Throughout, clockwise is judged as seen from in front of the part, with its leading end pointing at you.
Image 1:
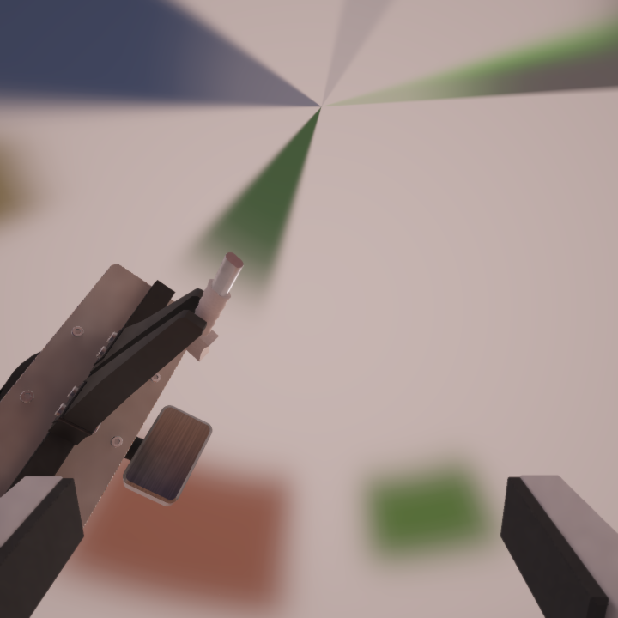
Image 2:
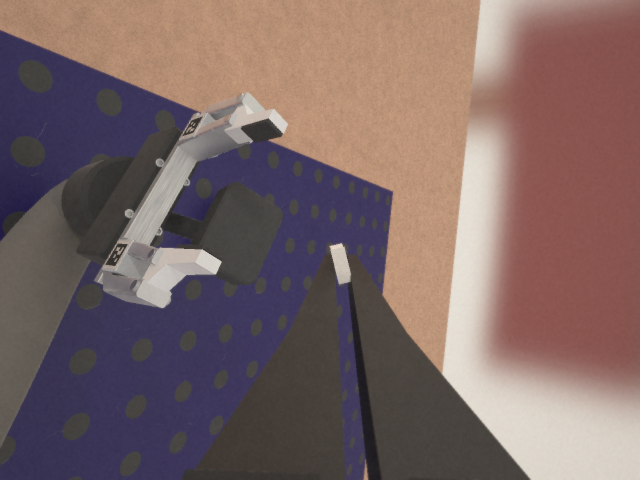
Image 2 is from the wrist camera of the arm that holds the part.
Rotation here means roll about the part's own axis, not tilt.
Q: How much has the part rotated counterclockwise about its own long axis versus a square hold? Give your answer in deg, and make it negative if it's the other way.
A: -15.6
